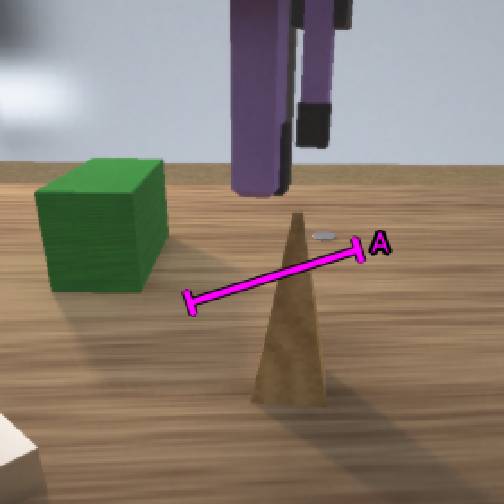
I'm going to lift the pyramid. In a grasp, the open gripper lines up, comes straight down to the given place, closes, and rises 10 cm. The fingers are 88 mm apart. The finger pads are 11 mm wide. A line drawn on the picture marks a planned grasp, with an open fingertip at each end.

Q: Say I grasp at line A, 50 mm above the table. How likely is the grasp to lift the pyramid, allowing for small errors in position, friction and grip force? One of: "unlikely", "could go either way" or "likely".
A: likely
